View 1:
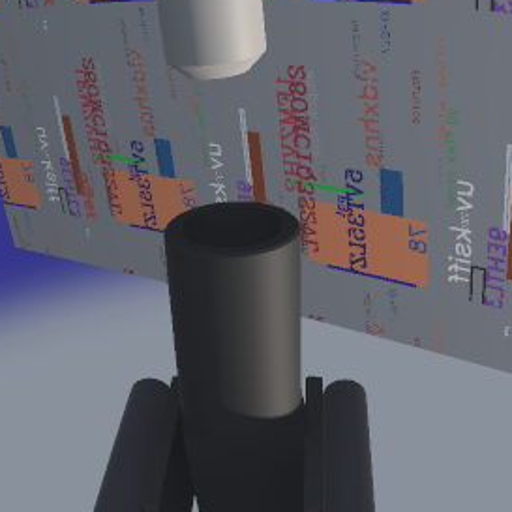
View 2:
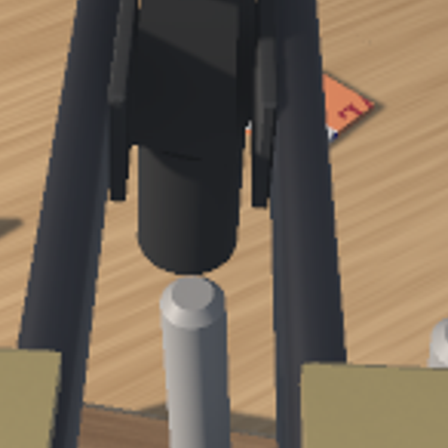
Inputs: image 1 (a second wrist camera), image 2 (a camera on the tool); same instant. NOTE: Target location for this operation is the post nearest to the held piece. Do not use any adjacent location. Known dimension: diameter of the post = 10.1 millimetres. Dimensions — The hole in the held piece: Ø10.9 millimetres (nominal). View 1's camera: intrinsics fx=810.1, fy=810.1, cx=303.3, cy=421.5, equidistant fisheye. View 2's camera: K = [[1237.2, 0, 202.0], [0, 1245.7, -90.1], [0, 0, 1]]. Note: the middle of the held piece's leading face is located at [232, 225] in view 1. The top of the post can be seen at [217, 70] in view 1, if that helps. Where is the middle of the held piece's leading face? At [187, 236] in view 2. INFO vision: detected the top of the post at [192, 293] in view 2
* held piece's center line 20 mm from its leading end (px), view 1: [240, 383]
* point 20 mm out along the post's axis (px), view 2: [187, 197]
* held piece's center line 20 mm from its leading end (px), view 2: [192, 133]
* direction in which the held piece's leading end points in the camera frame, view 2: [-0.04, 0.83, 0.56]
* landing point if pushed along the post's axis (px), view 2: [191, 312]
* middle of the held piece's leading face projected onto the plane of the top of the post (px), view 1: [213, 79]
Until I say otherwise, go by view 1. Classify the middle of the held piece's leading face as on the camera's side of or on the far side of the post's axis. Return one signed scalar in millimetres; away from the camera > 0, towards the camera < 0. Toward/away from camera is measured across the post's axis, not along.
-3
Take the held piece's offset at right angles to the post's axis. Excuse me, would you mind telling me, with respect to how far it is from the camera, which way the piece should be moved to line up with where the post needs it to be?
Farther from the camera
